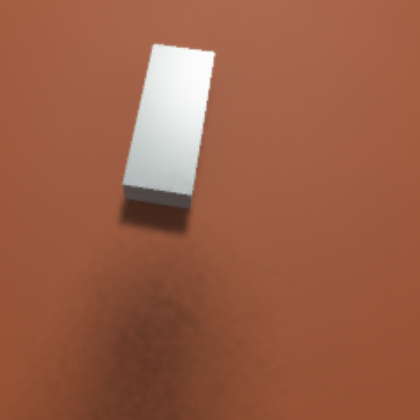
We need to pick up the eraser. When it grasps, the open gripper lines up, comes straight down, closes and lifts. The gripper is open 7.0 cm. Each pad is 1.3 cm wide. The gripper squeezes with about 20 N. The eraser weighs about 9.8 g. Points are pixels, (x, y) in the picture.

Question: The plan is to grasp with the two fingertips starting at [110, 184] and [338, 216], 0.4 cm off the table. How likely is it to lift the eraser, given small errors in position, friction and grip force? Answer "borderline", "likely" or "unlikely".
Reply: borderline
